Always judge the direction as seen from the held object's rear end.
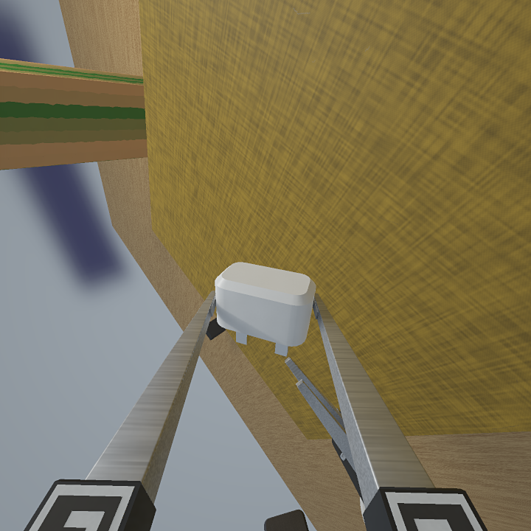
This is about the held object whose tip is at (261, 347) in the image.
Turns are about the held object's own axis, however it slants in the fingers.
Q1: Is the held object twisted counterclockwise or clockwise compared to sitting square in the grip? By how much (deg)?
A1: 18° clockwise

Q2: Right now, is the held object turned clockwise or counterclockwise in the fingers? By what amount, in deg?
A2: 18° clockwise
